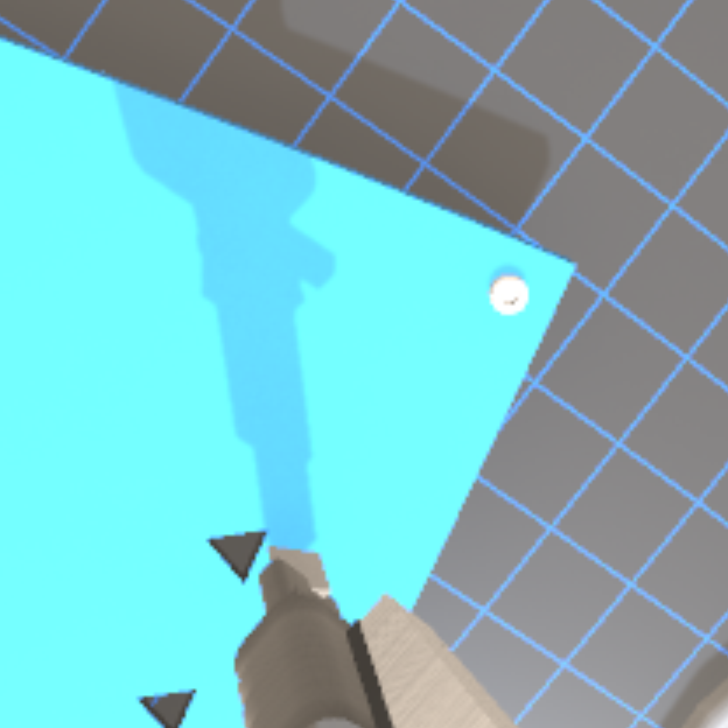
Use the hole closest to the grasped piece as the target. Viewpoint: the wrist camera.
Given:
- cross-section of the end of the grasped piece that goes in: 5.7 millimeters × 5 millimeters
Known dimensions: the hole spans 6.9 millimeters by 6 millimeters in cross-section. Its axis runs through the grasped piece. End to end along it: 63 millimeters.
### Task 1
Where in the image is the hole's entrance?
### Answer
x=239, y=550
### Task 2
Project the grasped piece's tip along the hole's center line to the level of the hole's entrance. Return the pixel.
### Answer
x=289, y=559
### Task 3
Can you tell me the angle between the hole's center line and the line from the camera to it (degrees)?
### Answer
23
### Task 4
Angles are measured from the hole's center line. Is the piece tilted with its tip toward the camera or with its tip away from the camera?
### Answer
It's tilted 6° with its tip away from the camera.
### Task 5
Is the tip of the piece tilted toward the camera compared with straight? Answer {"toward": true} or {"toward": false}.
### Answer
{"toward": false}
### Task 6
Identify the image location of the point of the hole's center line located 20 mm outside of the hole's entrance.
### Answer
x=253, y=630
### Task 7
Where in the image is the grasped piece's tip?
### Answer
x=290, y=562
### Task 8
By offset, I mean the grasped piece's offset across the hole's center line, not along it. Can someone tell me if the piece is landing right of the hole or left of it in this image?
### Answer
It's landing right of it.
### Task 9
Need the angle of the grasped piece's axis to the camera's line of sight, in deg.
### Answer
18
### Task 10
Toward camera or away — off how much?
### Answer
2.2 mm away from the camera.
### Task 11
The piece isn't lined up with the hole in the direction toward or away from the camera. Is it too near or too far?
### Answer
Too far
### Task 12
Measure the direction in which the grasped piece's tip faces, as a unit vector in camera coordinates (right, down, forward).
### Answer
[0.00, -0.33, 0.94]
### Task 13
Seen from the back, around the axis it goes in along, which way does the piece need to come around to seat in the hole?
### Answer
Counterclockwise
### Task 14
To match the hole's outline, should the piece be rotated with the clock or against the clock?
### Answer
against
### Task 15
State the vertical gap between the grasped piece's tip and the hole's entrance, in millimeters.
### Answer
1.0
